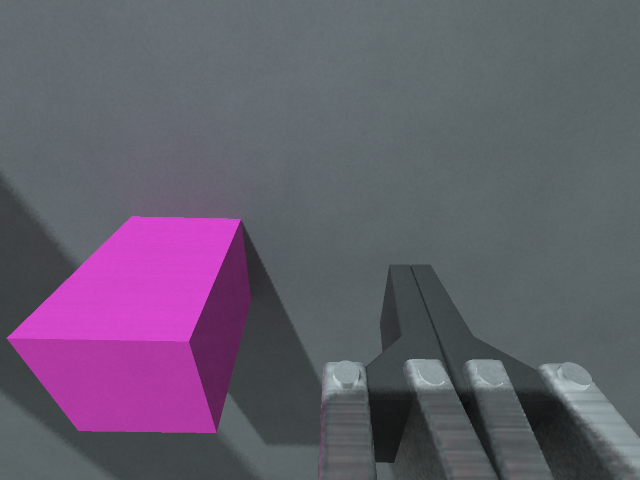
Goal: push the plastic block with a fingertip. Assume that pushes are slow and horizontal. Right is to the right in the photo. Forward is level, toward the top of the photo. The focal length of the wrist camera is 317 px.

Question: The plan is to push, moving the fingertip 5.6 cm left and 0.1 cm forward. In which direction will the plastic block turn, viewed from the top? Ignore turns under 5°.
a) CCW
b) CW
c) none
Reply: c
